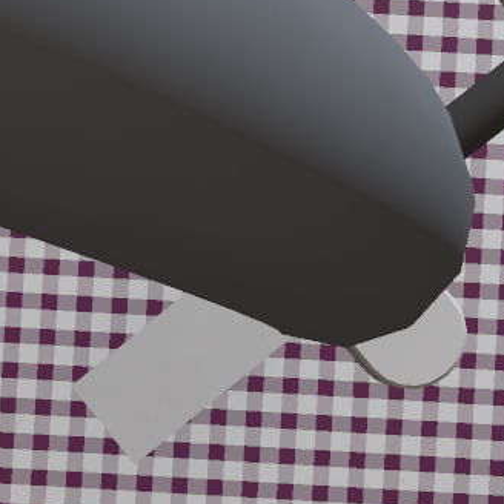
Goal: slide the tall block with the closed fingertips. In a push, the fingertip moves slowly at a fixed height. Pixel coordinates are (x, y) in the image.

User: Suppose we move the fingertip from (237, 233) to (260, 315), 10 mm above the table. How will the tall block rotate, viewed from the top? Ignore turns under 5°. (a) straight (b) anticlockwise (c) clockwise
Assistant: c
